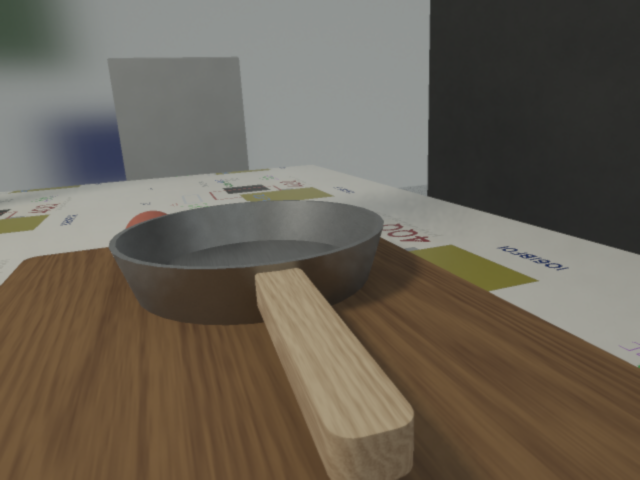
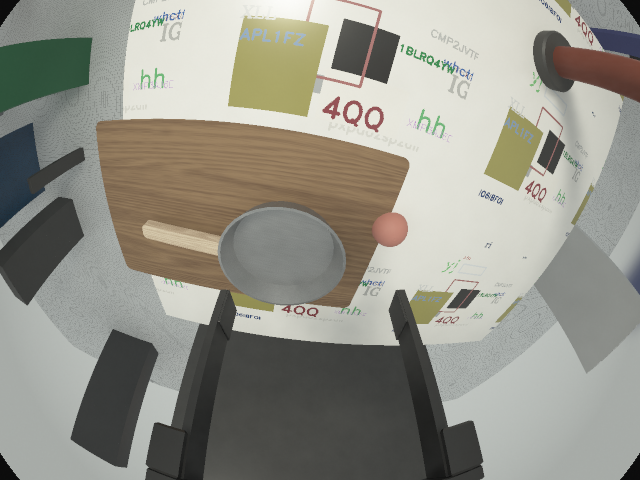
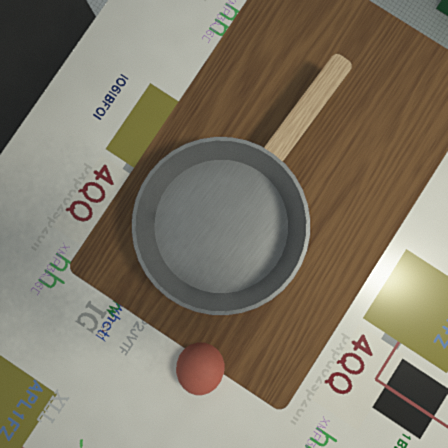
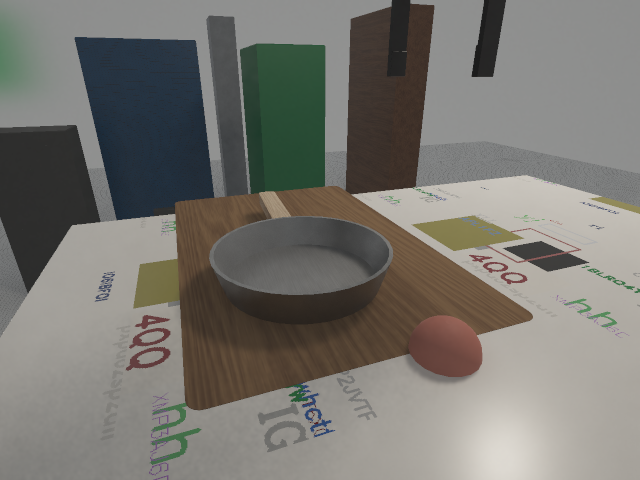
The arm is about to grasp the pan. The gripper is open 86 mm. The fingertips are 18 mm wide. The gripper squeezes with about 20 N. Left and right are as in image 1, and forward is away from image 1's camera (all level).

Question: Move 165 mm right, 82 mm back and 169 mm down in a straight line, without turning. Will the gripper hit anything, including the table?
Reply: Yes
